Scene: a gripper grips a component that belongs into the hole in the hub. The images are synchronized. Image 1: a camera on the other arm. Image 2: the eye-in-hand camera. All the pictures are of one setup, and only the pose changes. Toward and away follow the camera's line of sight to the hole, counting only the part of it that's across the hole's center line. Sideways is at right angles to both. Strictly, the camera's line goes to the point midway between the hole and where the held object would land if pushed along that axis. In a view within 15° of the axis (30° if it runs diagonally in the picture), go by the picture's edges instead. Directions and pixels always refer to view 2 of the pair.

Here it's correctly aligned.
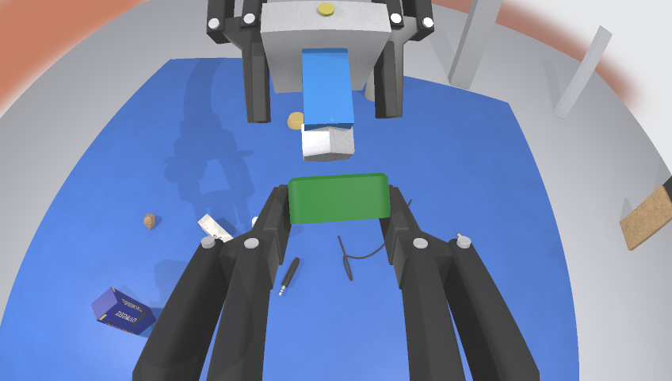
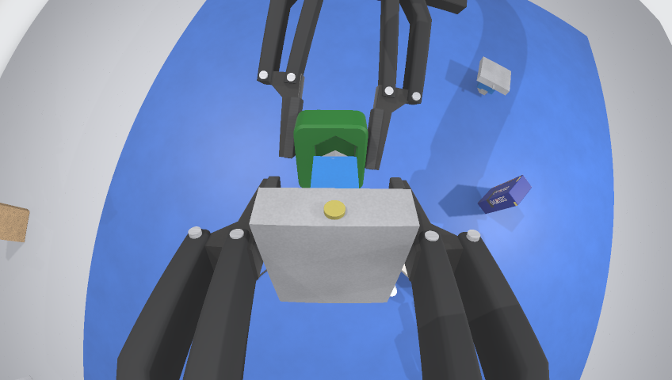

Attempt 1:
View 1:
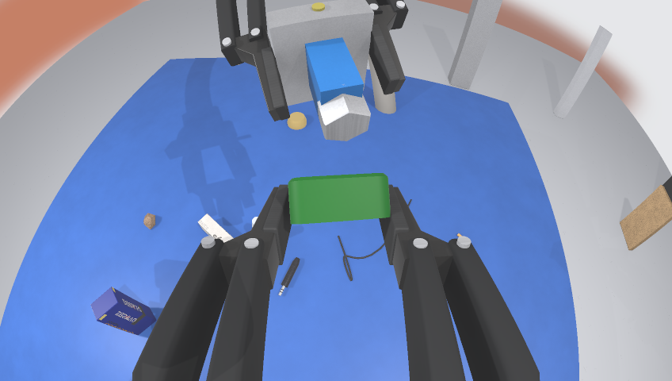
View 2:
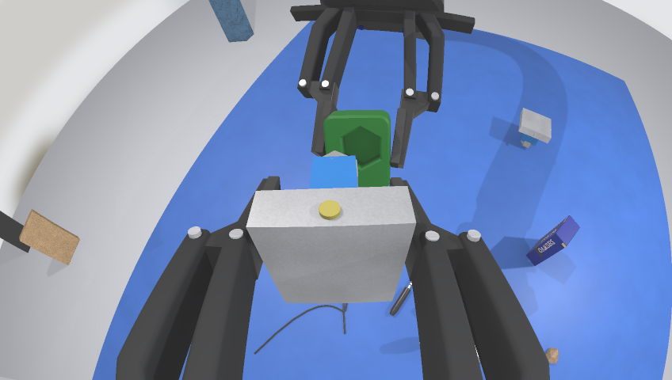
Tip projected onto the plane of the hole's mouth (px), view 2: (343, 153)
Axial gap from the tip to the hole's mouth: 22.3 mm

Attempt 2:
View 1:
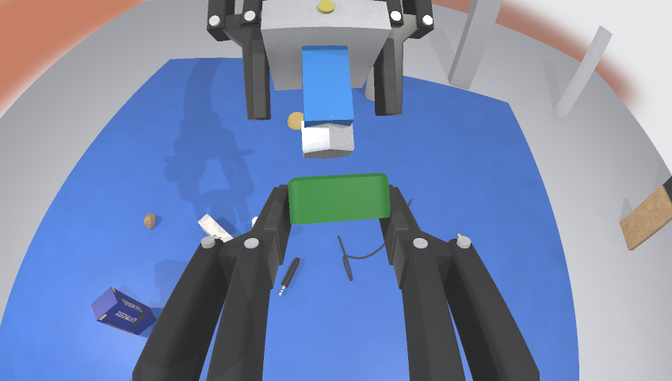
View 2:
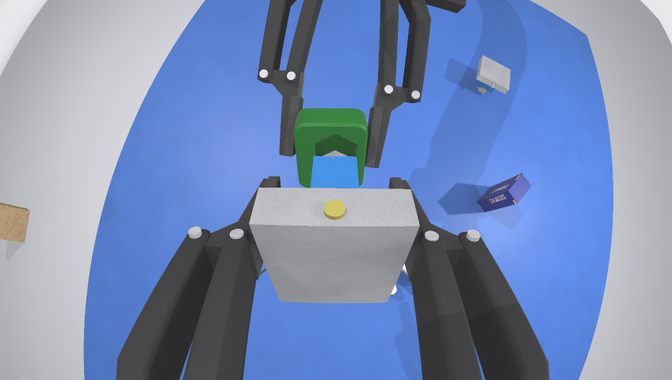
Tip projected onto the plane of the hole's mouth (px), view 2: (335, 155)
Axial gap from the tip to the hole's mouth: 10.6 mm

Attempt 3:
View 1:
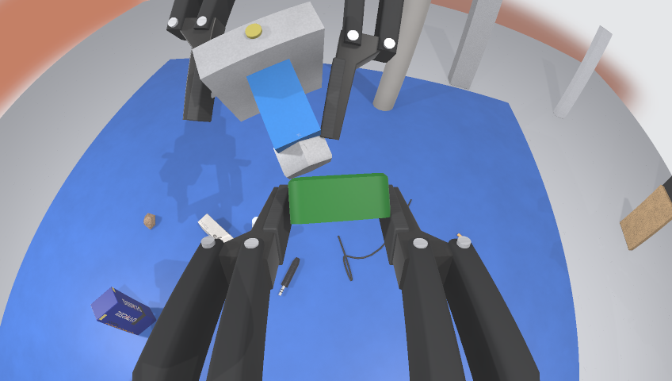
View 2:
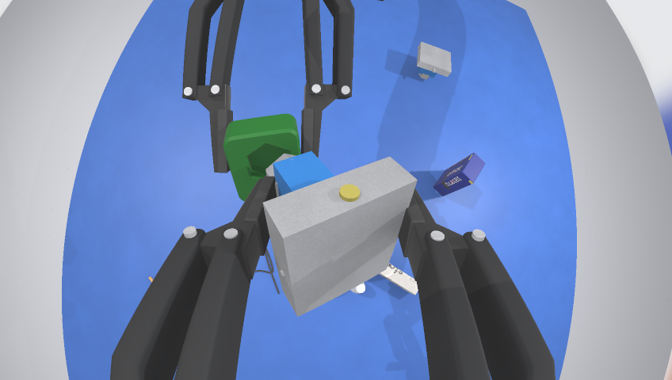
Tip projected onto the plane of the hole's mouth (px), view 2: (285, 165)
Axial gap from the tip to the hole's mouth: 5.1 mm

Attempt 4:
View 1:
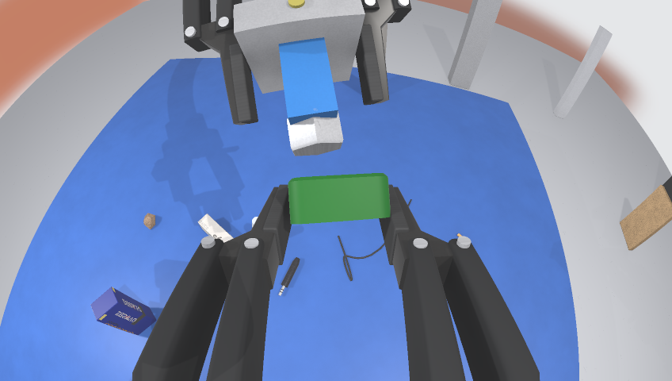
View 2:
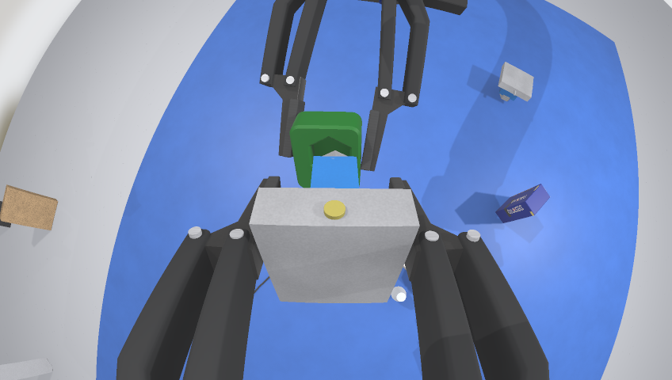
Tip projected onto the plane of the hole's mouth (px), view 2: (337, 153)
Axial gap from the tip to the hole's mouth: 12.3 mm
